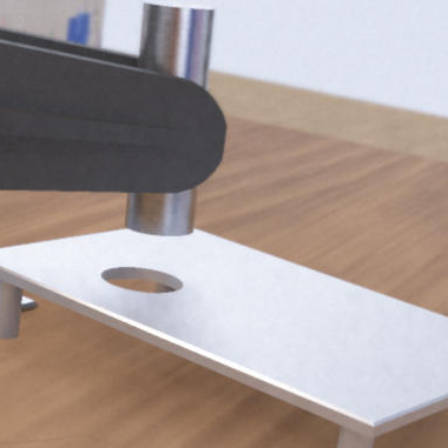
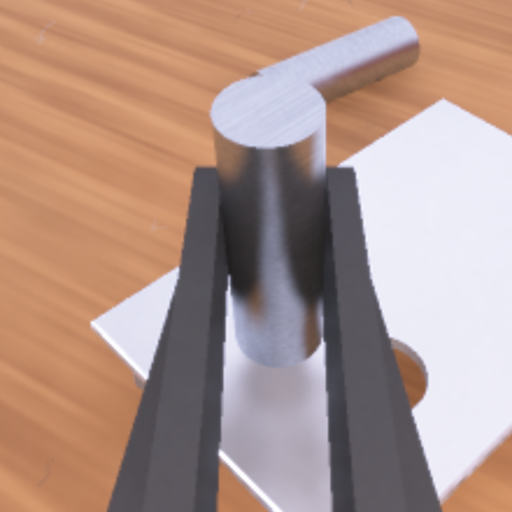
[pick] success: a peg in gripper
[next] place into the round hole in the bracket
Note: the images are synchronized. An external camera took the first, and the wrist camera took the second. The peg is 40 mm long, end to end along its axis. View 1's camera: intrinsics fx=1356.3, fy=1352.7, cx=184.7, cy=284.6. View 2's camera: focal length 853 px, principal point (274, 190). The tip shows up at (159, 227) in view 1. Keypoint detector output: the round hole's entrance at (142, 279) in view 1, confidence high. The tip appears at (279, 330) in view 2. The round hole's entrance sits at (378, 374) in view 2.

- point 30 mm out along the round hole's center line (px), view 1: (164, 108)
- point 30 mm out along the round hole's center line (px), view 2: (398, 225)
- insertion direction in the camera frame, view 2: [0.00, 0.74, 0.67]
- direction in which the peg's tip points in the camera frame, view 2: [0.03, 0.72, 0.70]
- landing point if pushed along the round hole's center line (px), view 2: (279, 354)
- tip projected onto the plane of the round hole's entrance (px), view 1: (155, 258)
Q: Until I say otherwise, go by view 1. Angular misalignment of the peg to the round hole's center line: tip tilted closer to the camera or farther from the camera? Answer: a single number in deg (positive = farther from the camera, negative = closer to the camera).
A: -2
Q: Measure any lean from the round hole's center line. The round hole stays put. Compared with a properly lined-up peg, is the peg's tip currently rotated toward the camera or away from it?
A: The tip is rotated 2° toward the camera.
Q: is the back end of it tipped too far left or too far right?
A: left
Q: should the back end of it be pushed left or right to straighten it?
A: right
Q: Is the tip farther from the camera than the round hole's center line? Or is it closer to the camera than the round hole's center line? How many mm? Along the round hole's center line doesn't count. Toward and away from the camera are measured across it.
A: farther, 14.5 mm
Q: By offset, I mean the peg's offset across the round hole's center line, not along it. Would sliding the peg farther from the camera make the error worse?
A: Yes
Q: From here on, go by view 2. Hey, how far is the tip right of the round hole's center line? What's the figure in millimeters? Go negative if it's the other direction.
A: -14.5
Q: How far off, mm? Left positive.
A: 14.5 mm
